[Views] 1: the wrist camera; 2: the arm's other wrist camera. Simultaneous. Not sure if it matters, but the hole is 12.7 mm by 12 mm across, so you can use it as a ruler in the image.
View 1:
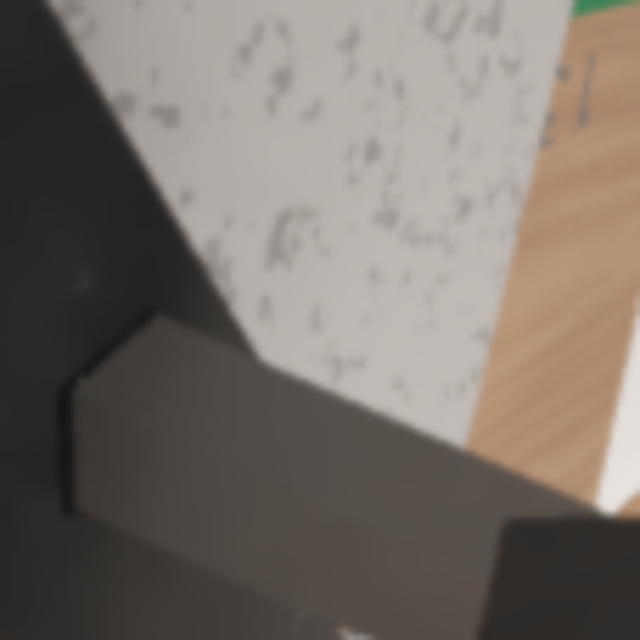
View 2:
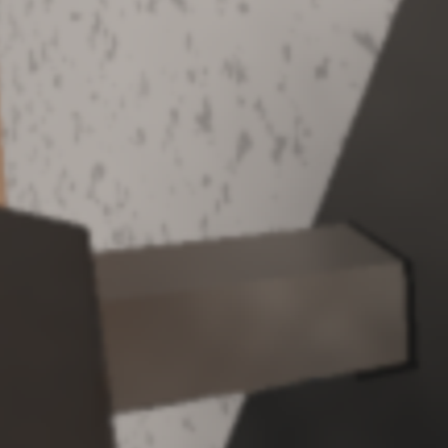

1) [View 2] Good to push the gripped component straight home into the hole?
Yes. It's lined up and straight, so guide it straight in.
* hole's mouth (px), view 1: [126, 421]
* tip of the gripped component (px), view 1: [132, 418]
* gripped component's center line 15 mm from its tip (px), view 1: [364, 522]
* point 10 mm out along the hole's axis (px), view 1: [279, 490]
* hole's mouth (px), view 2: [369, 304]
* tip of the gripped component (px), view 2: [366, 301]
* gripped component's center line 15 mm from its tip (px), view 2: [197, 326]
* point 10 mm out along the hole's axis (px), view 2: [260, 321]
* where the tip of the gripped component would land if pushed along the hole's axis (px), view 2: [367, 301]
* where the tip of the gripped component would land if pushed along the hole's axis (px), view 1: [129, 417]
